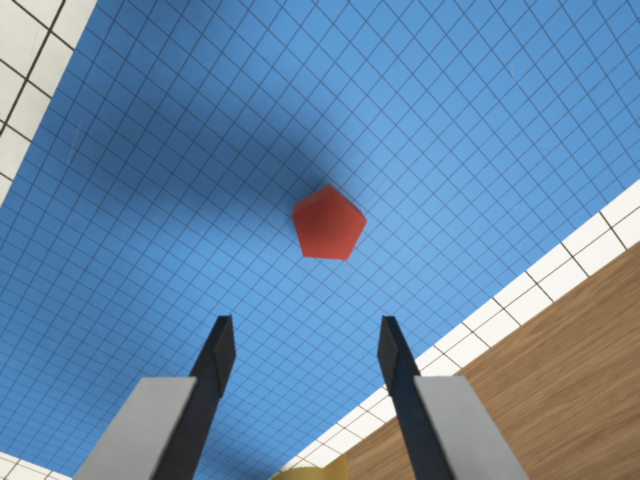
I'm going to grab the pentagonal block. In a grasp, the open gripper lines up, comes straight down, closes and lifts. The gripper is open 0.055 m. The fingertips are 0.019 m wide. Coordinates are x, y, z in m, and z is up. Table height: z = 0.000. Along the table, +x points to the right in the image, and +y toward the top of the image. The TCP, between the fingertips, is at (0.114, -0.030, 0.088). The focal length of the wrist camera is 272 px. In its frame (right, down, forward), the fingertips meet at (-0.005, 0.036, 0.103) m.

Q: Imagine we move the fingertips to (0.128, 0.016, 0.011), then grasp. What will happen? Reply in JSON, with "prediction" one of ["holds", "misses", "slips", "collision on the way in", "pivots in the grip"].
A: {"prediction": "slips"}

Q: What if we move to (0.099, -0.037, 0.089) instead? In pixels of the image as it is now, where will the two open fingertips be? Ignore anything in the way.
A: (195, 353) and (339, 353)
